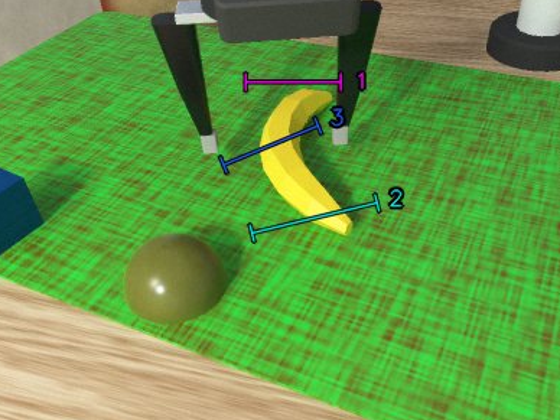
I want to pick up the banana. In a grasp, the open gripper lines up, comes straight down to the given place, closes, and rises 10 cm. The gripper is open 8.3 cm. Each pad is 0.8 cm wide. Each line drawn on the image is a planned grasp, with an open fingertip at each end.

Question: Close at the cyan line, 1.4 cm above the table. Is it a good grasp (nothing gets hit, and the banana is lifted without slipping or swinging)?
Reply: No
